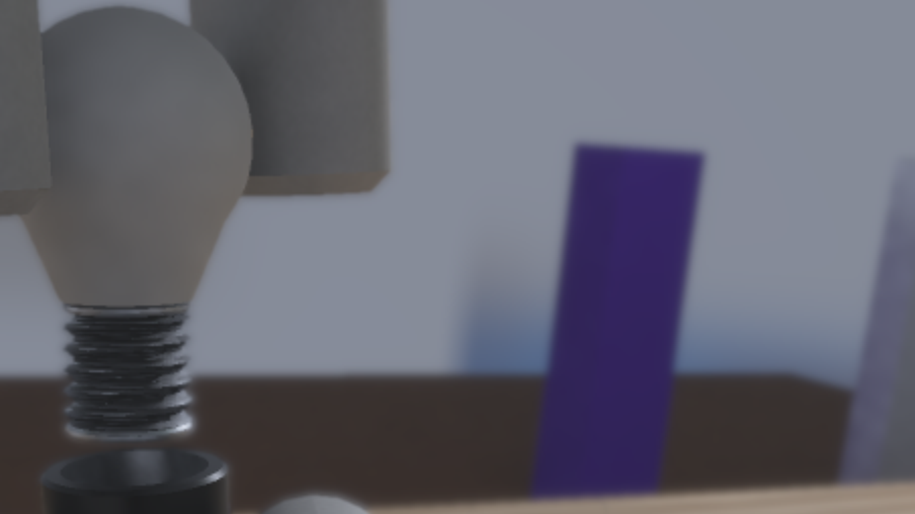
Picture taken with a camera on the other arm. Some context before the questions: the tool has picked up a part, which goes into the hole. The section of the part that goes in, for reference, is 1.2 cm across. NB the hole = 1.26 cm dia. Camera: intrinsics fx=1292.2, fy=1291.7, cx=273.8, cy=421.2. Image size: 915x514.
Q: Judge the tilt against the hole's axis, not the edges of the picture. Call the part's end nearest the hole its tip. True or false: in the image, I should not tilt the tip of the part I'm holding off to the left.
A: True
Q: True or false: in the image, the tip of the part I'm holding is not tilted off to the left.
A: False
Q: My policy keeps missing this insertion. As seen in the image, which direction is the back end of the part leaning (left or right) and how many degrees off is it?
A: Right, 2 degrees
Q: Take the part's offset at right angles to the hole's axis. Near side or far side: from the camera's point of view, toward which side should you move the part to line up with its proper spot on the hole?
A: Near side
